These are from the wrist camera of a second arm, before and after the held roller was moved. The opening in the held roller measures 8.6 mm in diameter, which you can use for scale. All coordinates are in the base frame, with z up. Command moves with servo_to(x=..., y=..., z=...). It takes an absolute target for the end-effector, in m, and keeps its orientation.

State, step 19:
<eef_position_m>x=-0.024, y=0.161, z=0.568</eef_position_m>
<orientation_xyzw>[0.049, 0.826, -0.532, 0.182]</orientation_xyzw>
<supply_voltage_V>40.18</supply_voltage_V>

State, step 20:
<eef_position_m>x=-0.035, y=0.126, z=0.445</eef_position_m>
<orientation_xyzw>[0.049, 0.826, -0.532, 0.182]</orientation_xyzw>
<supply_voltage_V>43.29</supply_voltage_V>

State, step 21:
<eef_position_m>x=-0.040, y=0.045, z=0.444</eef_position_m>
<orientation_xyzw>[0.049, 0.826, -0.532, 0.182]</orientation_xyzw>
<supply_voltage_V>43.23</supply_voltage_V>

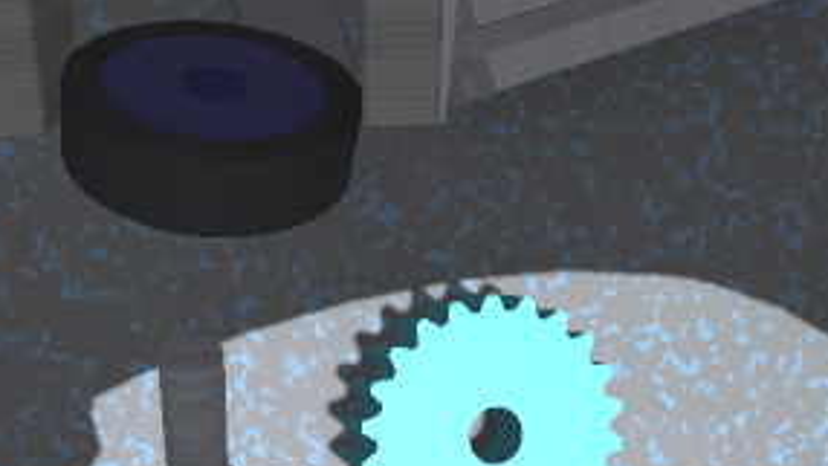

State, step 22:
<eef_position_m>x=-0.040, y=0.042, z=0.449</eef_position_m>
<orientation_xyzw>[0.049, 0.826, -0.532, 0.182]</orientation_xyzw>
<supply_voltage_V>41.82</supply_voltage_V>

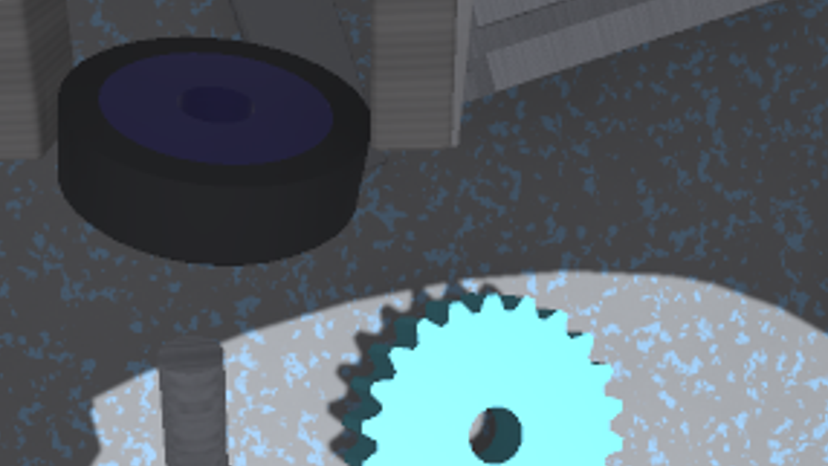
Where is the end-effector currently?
x=-0.040, y=0.042, z=0.449

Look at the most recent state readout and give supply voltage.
41.82 V

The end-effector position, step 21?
x=-0.040, y=0.045, z=0.444
